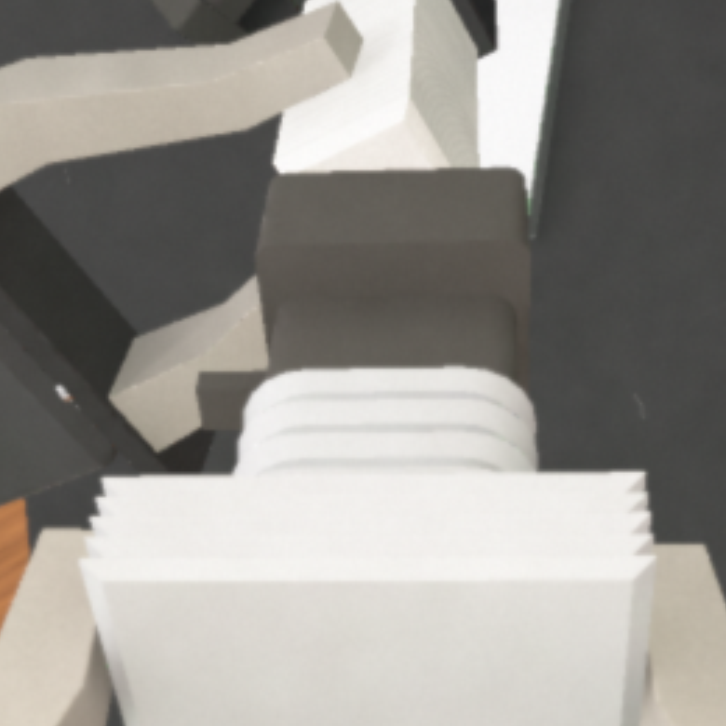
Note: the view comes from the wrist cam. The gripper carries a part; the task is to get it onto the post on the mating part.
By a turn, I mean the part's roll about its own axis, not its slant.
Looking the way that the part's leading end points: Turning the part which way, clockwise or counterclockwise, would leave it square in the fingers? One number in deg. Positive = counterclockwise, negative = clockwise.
-4
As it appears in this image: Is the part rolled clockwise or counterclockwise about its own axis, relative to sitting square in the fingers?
counterclockwise
